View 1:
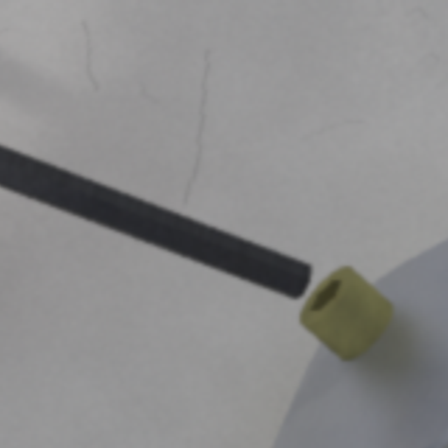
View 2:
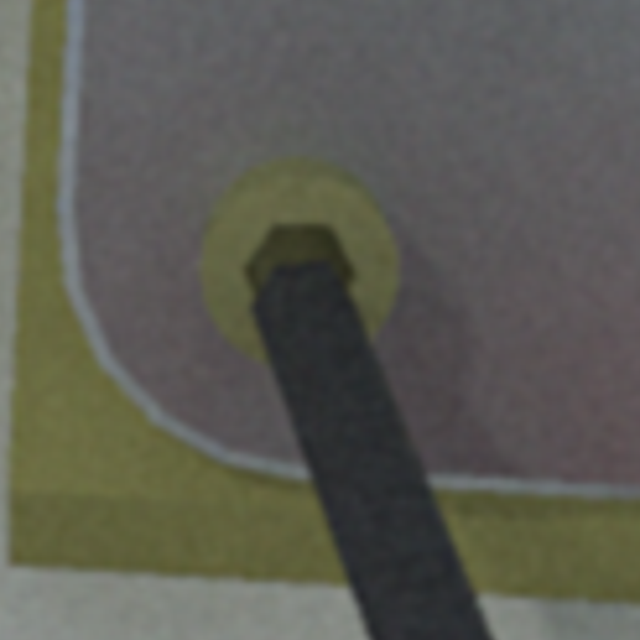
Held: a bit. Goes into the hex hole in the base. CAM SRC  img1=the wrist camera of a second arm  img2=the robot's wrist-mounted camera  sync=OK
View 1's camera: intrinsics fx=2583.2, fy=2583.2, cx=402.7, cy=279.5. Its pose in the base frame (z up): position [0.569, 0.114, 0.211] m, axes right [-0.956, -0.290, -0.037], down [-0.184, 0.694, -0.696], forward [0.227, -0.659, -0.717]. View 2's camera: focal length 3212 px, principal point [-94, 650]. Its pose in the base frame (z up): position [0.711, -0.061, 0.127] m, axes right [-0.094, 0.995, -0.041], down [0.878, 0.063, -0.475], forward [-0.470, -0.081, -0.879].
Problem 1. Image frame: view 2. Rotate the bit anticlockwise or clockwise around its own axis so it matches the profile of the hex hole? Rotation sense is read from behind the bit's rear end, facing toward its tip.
clockwise

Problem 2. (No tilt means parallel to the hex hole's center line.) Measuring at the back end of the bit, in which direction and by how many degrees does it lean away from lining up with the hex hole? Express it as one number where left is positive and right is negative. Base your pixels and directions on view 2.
-10°

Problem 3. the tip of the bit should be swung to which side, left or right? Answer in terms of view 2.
right
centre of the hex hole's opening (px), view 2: [299, 273]
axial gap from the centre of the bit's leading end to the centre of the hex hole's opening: 2.3 mm
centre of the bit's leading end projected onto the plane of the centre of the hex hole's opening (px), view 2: [298, 289]
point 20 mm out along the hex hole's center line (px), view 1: [184, 169]

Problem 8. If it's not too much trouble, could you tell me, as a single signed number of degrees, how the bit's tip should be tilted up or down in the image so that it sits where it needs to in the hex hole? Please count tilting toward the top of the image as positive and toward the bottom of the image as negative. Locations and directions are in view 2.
-18°

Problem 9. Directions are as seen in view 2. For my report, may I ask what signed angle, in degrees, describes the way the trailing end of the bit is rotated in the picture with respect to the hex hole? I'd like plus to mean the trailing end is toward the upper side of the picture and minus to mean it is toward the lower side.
-18°
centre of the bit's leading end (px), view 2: [300, 299]
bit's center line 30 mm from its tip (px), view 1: [29, 177]
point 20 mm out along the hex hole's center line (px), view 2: [312, 367]
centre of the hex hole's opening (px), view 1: [326, 295]
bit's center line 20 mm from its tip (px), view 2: [405, 574]
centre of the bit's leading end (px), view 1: [305, 283]

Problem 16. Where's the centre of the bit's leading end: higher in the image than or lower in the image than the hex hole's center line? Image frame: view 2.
lower
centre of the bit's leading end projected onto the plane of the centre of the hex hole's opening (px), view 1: [322, 297]

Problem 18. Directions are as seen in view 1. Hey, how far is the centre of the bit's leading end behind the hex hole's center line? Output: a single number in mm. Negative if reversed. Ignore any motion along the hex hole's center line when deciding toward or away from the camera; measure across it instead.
0.5
